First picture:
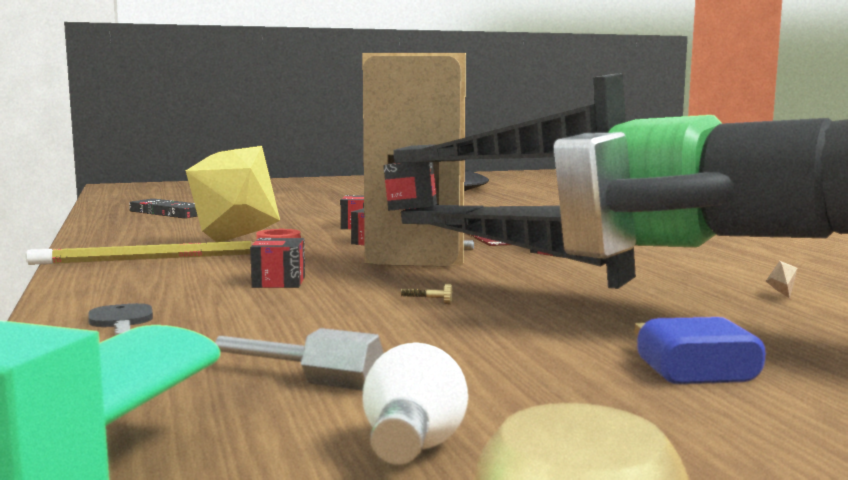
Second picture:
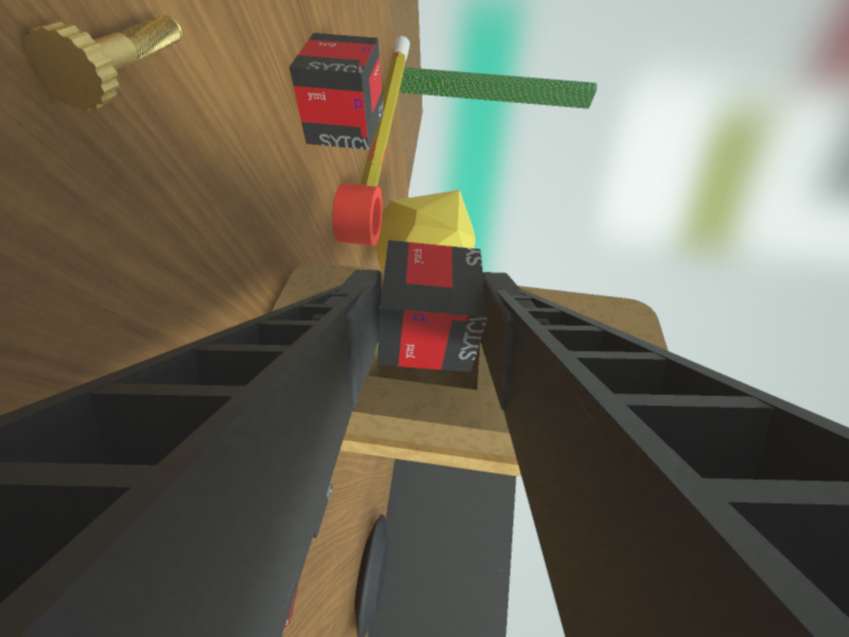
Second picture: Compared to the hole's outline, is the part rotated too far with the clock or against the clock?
against

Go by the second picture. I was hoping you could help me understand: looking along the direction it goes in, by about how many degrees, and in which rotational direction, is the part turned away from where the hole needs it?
7° counterclockwise

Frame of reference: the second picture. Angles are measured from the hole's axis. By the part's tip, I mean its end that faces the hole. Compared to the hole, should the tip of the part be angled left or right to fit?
Right.

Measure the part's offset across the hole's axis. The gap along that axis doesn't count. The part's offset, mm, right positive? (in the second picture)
-1 mm

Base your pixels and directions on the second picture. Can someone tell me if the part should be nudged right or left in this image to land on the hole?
It should be nudged right.
